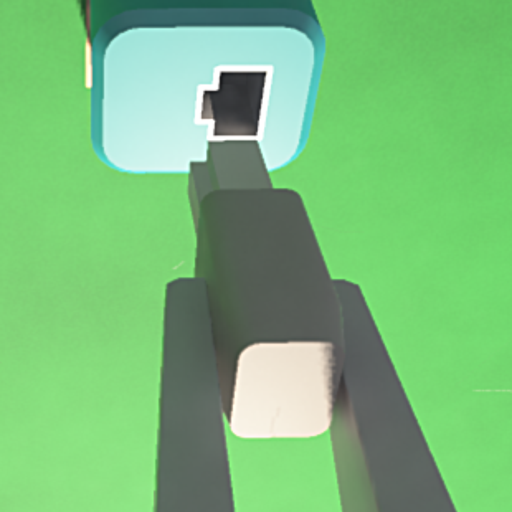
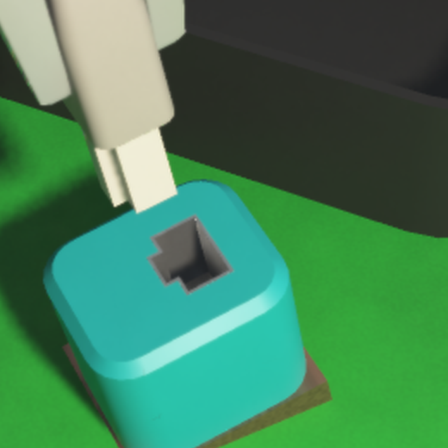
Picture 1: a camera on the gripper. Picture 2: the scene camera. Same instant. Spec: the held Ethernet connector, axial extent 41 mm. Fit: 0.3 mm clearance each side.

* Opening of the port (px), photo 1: (239, 104)
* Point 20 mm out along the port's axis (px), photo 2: (169, 175)
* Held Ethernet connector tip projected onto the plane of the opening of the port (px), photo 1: (214, 94)
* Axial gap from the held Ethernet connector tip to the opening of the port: 19.4 mm
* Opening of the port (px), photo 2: (191, 254)

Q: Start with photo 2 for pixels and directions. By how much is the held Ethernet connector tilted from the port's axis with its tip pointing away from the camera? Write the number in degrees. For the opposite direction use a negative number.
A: -6.4
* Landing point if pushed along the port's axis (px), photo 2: (164, 257)
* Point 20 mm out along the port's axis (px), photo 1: (256, 187)
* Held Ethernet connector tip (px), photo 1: (228, 174)
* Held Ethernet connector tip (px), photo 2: (141, 181)

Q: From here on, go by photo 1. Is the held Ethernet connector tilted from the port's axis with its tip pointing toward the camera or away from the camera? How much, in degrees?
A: Away, 5.8°
